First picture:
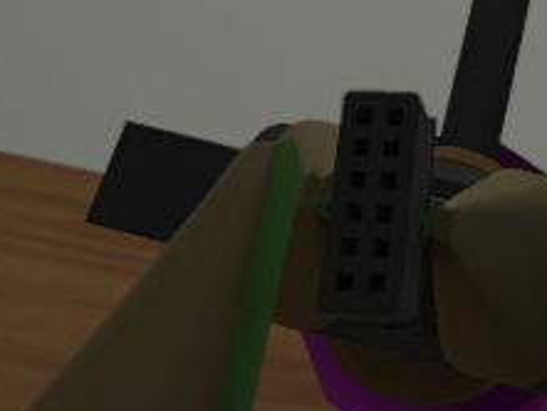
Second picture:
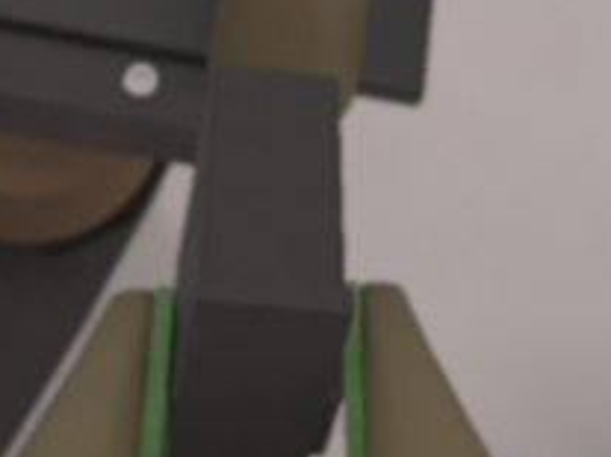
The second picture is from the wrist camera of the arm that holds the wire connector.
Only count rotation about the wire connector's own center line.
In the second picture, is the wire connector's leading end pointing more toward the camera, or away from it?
Away
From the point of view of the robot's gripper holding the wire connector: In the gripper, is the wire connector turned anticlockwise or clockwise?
Clockwise
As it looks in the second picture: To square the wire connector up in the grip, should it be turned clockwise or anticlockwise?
Anticlockwise
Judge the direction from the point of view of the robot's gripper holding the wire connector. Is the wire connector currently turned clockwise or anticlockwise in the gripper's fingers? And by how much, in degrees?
Clockwise, 11°
